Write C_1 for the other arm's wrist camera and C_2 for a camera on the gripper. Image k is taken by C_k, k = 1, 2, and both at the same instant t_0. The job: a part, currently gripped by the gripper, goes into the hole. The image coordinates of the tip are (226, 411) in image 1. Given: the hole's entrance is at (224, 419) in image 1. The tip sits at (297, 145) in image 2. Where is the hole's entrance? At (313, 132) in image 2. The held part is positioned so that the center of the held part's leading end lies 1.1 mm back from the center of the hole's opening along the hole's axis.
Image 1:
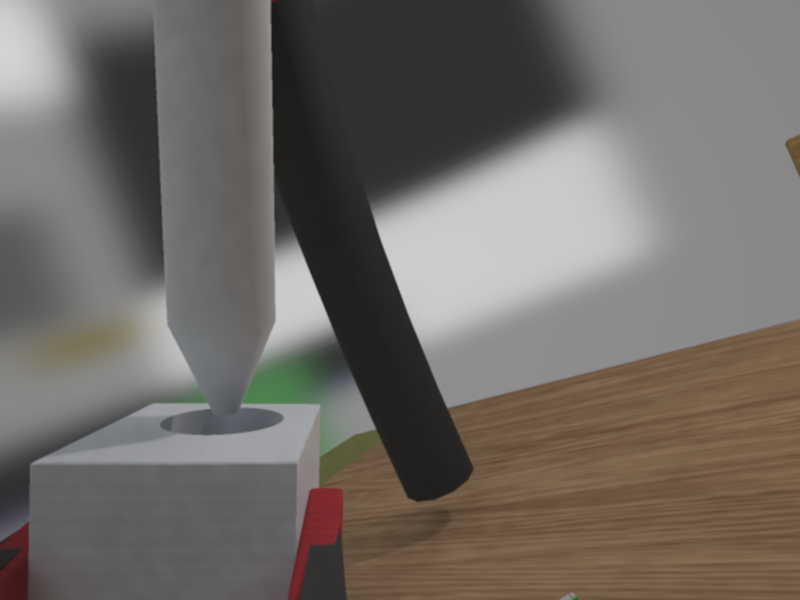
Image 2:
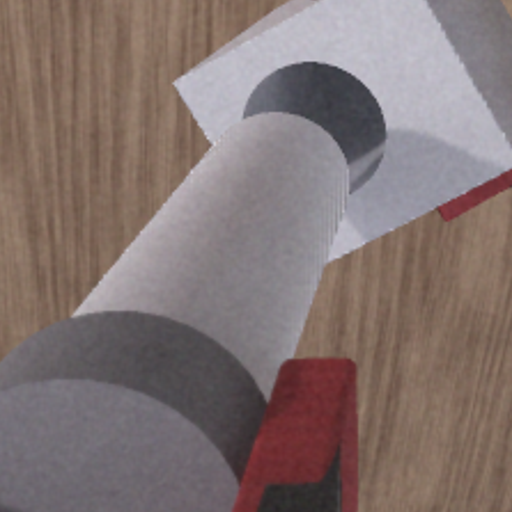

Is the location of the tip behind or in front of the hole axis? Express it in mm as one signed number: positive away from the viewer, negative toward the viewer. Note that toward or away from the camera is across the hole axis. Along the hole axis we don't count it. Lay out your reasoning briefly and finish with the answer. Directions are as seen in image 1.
Image 1: tip at (226, 411), hole at (224, 419)
Image 2: tip at (297, 145), hole at (313, 132)
Let g be the gap along the axis, d the offset away from image 1's camera, and s the offset to the right in image 1
s ≈ 0.3 mm
In image 1 it looks 1.8 mm out along the axis: 0.97 g + 0.22 d = 1.8
In image 2 it looks 3.2 mm out along the axis: 0.39 g + 0.92 d - 0.12 s = 3.2
Solving: g = 1.2 mm, d = 3.0 mm
=> 3.0
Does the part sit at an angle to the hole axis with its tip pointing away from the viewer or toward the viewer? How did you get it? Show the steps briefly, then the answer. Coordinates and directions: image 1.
Tip at (226, 411)
50 mm back along its center line: (218, 167)
If it were straight, that would be at (230, 173)
The difference has a component of 6.0 px toward the viewer
At about 1.19 px/mm, that's 6.0 / 1.19 = 5.0 mm
Its back end leans asin(5.0 / 50) = 6° that way, so its tip points away from the viewer
=> Away
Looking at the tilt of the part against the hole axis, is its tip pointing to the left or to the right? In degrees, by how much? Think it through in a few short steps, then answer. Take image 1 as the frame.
Tip at (226, 411)
50 mm back along its center line: (218, 167)
If it were straight, that would be at (230, 173)
The difference has a component of 11.5 px to the left
At about 5.19 px/mm, that's 11.5 / 5.19 = 2.2 mm
Its back end leans asin(2.2 / 50) = 3° that way, so its tip points to the right
=> 3 deg right
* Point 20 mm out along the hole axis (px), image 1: (226, 322)
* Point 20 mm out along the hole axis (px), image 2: (279, 174)
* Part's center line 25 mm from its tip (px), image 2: (269, 195)
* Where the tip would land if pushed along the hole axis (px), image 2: (299, 143)
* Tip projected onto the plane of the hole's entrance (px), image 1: (225, 416)
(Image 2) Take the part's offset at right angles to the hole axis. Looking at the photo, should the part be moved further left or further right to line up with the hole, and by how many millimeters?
Further right, 2.5 mm
